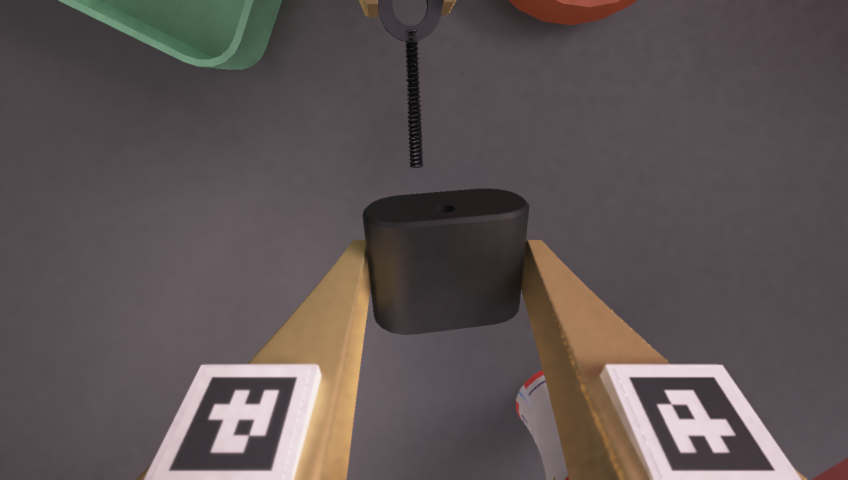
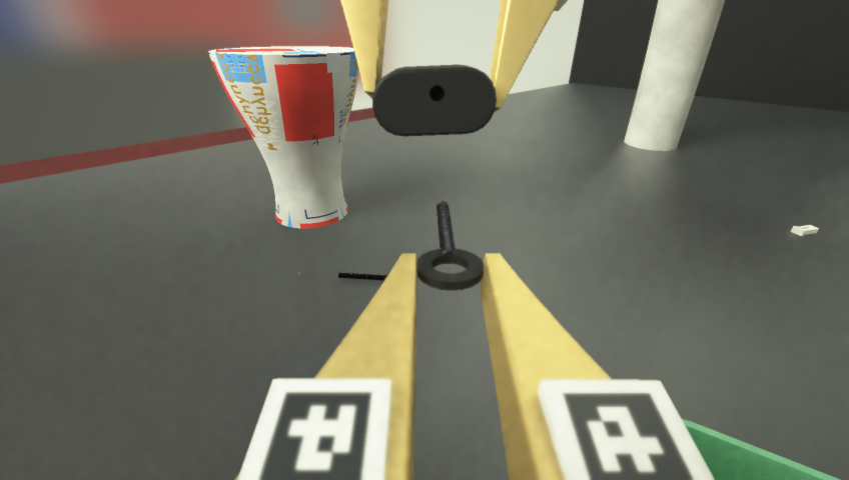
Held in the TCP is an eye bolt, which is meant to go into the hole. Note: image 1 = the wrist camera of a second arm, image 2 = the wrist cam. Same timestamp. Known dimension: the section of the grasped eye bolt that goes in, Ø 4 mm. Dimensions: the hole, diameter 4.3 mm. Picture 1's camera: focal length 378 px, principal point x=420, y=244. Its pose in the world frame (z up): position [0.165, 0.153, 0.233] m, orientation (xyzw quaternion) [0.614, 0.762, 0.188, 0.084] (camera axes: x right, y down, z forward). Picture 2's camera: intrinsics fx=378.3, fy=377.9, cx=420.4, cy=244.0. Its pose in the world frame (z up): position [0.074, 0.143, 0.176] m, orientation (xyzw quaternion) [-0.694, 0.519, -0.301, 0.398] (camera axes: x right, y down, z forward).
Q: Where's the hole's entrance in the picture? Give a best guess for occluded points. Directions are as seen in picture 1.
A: x=444, y=208
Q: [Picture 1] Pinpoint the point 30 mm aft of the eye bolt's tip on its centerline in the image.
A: x=411, y=49
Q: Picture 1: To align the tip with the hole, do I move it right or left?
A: right
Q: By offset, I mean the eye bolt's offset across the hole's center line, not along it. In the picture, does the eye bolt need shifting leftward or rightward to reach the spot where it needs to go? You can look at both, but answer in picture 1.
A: It needs shifting rightward.
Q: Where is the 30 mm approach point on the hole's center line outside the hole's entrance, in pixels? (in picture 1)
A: x=443, y=45
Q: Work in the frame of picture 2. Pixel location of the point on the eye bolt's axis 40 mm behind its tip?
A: x=450, y=269
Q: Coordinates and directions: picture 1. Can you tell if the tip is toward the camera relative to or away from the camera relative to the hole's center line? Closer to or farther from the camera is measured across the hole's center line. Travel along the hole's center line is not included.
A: away
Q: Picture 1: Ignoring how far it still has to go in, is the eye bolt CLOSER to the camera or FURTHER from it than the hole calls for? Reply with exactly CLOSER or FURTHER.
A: FURTHER
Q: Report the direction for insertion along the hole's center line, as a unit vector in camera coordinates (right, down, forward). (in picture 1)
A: [0.04, 0.89, 0.44]
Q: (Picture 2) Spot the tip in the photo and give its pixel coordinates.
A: x=442, y=206
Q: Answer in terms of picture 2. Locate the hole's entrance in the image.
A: x=436, y=93
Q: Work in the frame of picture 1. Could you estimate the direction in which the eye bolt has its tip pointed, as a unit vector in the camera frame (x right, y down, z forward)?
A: [0.04, 0.89, 0.44]
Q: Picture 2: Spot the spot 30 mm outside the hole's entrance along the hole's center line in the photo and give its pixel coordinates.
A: x=441, y=107
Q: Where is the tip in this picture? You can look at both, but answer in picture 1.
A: x=416, y=166
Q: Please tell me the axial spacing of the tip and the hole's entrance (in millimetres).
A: 0.1 mm
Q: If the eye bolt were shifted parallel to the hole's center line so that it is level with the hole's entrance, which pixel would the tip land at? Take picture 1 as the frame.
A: x=416, y=167
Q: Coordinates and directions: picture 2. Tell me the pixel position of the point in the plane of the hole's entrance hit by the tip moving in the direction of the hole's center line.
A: x=442, y=206
